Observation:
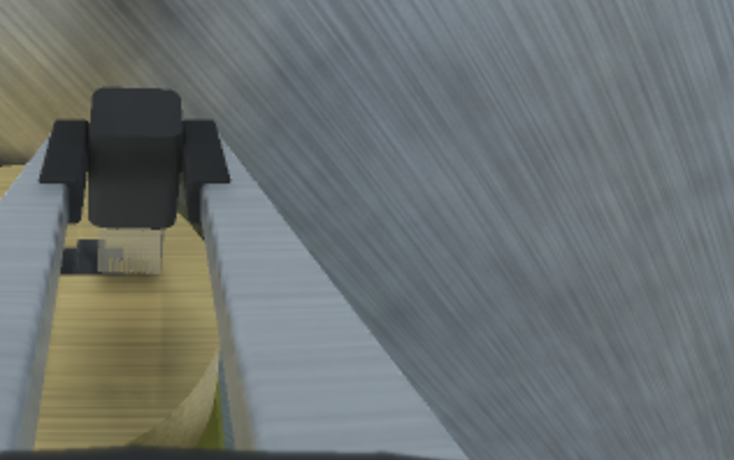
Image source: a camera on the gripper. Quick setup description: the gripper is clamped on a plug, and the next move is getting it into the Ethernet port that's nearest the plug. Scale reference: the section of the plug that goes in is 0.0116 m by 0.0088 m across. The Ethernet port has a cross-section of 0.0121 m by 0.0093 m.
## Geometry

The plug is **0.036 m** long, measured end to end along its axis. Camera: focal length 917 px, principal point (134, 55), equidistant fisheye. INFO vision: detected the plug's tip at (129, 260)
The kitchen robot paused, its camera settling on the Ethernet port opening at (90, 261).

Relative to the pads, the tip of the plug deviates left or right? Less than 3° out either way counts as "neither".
neither
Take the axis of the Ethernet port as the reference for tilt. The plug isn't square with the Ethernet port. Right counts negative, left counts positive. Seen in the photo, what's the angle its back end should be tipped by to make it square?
2.1°
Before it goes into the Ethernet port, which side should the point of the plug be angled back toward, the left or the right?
It should be angled back toward the right.
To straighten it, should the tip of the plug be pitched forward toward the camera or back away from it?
The tip should be pitched forward toward the camera.
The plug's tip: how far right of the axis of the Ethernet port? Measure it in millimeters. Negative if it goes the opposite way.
7.3
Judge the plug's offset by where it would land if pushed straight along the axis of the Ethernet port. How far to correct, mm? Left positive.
7.3 mm
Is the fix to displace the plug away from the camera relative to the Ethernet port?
Yes
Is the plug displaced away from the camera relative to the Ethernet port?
No
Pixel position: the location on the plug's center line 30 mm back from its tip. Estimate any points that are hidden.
(135, 140)
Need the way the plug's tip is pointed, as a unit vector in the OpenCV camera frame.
[-0.04, 0.81, 0.58]
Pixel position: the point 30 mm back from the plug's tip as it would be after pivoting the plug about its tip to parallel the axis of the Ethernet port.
(128, 136)
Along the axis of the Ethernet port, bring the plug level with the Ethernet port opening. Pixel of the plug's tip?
(129, 267)
